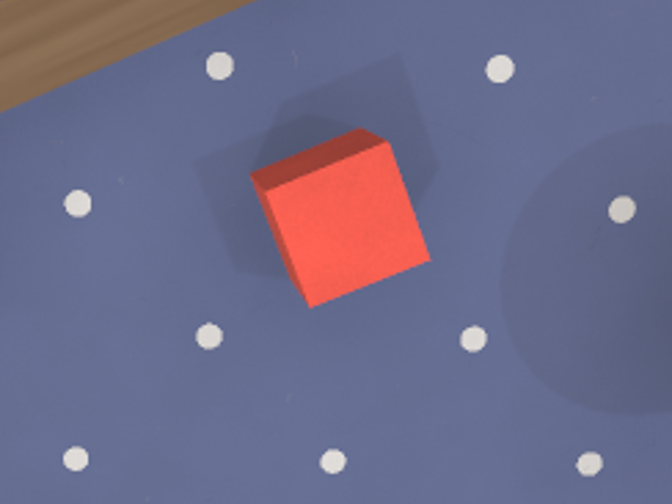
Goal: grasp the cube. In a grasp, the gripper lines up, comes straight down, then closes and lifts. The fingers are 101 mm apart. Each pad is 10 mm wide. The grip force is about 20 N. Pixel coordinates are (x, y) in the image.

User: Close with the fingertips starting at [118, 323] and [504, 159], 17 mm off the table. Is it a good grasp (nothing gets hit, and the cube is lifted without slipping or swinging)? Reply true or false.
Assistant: true
